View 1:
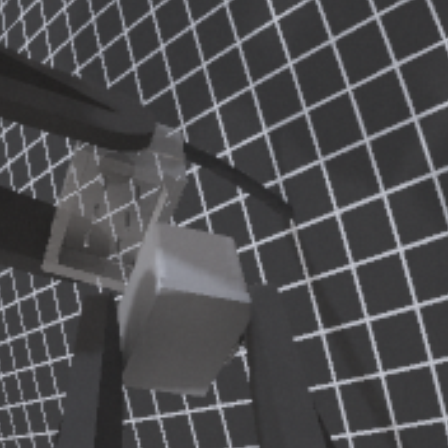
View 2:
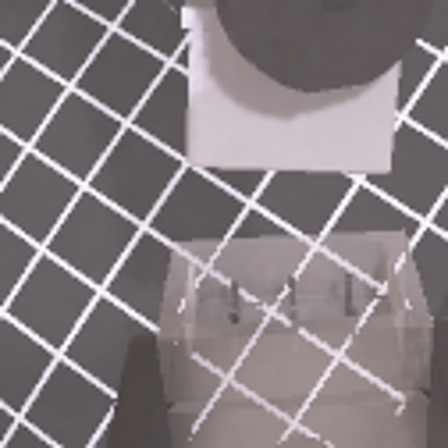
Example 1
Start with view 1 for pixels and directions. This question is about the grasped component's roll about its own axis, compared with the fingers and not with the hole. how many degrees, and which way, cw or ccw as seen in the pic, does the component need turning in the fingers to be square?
22° ccw
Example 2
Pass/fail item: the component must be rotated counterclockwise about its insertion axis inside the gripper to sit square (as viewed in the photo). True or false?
True
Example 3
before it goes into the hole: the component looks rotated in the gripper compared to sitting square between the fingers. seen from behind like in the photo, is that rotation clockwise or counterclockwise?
clockwise
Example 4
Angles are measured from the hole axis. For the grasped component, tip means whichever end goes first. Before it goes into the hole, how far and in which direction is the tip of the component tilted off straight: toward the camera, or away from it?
8° toward the camera
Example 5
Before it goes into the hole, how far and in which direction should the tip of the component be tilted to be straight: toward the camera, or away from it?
8° away from the camera
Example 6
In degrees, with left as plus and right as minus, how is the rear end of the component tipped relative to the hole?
-4°
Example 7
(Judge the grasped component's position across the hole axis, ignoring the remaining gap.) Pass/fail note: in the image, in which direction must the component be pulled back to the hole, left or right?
Left
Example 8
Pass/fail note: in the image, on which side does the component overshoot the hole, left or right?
Right
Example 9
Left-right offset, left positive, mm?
-11 mm
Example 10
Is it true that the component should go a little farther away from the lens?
No
